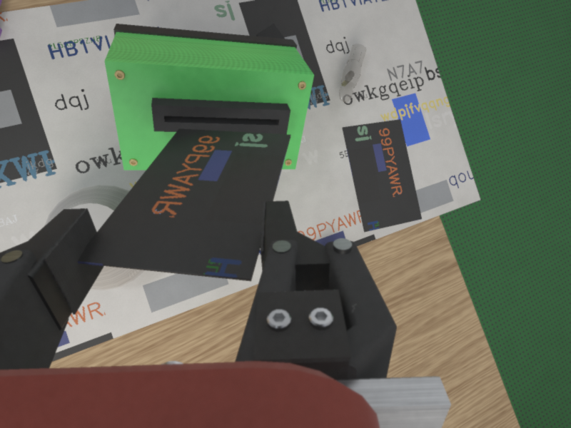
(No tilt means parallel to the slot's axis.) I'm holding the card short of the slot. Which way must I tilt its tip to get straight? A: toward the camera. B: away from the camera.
A

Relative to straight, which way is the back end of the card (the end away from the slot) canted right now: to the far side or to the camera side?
Camera side

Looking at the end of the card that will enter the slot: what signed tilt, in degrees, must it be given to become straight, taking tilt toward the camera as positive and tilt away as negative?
4°

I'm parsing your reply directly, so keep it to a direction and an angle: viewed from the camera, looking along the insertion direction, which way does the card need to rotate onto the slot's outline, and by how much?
clockwise 9°

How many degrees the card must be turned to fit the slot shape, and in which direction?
9° clockwise

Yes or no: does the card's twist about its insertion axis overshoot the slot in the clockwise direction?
No

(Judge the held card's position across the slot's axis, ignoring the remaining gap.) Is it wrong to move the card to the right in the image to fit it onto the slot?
Yes

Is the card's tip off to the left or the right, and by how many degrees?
The right, 20°

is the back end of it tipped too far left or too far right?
left

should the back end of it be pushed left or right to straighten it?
right
